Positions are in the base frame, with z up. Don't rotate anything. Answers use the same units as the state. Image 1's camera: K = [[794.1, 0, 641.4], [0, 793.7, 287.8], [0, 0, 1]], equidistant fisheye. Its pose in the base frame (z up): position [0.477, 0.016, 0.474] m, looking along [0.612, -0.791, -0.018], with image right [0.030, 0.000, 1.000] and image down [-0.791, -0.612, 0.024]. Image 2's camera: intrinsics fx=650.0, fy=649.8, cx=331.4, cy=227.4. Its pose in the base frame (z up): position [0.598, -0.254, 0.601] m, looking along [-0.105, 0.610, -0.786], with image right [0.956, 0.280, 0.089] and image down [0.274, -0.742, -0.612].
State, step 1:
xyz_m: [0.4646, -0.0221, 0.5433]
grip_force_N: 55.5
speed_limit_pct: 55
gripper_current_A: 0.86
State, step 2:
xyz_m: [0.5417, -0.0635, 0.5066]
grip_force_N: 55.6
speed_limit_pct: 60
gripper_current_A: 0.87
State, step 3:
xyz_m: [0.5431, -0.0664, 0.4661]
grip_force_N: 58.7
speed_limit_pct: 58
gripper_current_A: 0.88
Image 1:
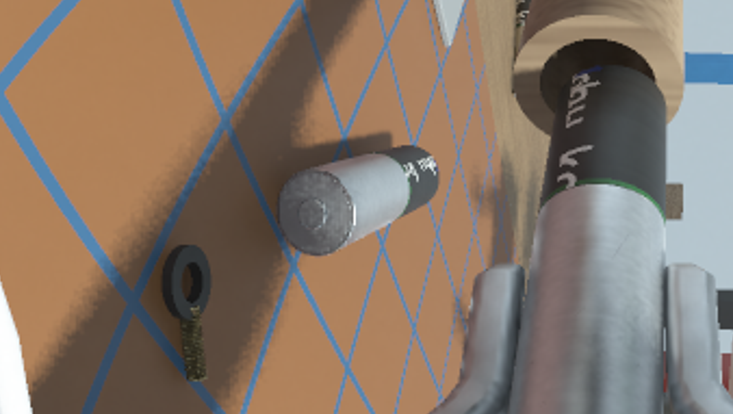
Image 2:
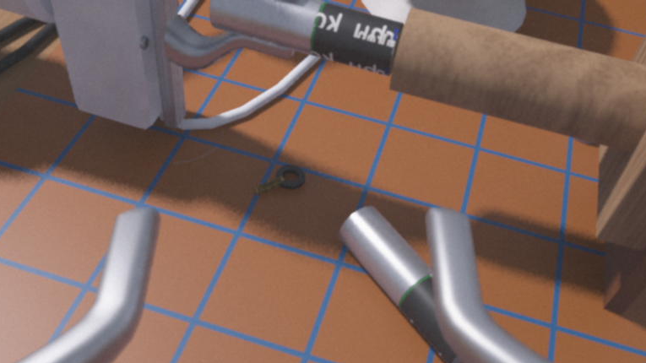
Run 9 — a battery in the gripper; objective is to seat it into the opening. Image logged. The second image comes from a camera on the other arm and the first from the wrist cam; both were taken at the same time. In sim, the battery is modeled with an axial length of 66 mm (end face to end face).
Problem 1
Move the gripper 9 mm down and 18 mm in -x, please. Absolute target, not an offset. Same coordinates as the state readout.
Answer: [0.5251, -0.0664, 0.4571]
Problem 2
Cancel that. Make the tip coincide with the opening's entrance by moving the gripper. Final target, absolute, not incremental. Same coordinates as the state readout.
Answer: [0.5439, -0.0624, 0.4639]
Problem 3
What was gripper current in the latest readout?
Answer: 0.88 A
